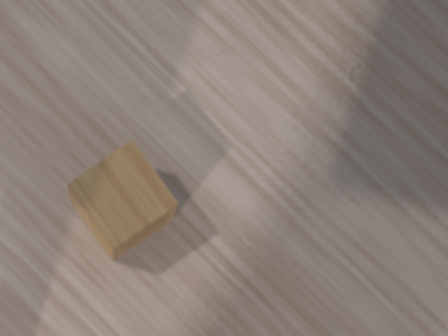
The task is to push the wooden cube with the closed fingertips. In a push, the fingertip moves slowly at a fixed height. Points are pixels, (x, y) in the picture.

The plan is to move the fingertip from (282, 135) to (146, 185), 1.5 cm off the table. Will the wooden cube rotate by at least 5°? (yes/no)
no
